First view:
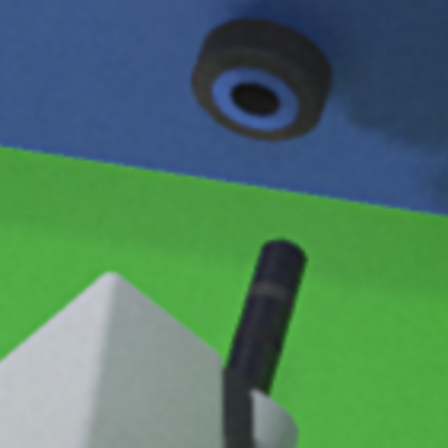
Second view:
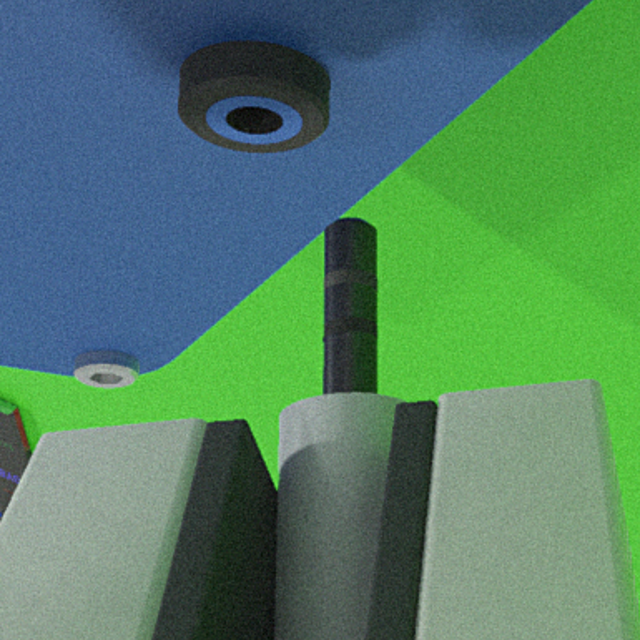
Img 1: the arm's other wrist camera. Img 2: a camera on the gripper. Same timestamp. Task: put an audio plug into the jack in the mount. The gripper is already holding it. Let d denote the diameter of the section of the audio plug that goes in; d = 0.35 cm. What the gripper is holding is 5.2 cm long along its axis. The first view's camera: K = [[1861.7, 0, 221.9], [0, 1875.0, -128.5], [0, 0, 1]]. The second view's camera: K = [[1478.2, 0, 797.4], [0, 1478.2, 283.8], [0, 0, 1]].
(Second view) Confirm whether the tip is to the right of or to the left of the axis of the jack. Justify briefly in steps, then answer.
Tip at (351, 224), jack at (254, 120)
Gap along the axis ≈ 8.8 mm
Pushed straight in, it lands at (352, 115)
Its miss has a component of 97.6 px right
Scale that way ≈ 14.86 px/mm
Offset = 97.6 / 14.86 = 6.6 mm
So: Right

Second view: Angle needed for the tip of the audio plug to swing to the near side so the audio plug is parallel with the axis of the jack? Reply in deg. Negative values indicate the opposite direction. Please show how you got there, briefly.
Tip at (351, 224)
20 mm back along its center line: (350, 505)
If it were straight, that would be at (347, 505)
The difference has a component of 0.7 px to the far side
At about 4.74 px/mm, that's 0.7 / 4.74 = 0.1 mm
Its back end leans asin(0.1 / 20) = 0° that way
So: 0
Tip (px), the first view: (285, 249)
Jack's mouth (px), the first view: (255, 99)
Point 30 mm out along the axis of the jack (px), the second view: (236, 532)
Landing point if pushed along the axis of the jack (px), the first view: (313, 154)
